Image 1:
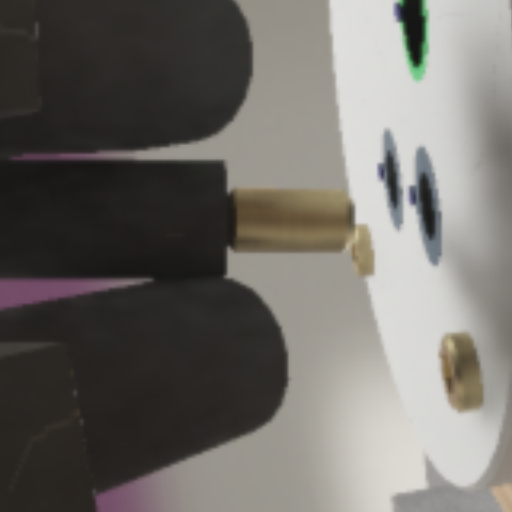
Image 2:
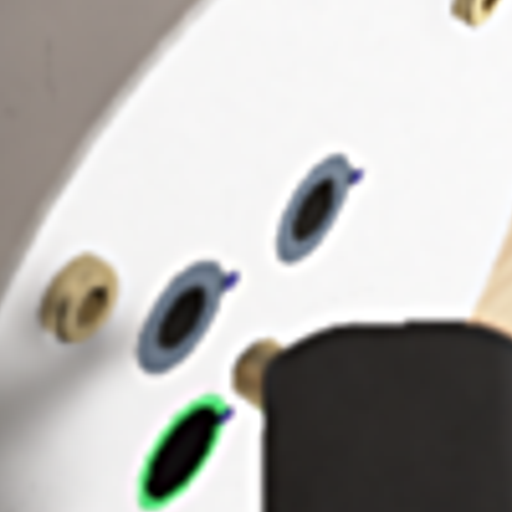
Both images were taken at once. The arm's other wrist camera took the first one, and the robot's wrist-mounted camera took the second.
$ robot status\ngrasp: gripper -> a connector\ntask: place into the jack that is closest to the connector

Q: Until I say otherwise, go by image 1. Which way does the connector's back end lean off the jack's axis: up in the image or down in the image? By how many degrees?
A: Up, 7°
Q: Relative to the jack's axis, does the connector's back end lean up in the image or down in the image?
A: Up
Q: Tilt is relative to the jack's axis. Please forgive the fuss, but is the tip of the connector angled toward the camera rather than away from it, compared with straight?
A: No
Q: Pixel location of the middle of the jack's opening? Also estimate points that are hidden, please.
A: (427, 205)
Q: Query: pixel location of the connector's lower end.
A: (352, 220)
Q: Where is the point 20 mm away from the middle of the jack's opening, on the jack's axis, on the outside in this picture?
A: (199, 232)
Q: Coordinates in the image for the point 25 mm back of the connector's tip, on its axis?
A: (61, 219)
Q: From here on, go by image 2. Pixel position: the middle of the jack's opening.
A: (181, 317)
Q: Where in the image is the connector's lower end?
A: (245, 358)
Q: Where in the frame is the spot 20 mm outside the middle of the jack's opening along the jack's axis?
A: (382, 446)
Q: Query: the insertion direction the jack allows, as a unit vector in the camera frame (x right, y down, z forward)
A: [-0.79, -0.52, 0.31]
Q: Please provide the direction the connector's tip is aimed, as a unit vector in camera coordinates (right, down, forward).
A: [-0.77, -0.60, 0.22]
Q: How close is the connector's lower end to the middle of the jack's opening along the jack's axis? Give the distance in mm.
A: 6.8 mm
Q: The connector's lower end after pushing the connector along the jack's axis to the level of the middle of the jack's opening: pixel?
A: (179, 316)
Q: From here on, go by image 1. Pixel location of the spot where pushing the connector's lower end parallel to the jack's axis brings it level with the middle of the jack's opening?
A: (428, 211)
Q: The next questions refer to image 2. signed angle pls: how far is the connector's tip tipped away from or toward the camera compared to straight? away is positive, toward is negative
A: -5°
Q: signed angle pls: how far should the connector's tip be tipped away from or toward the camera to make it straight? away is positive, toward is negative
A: +5°
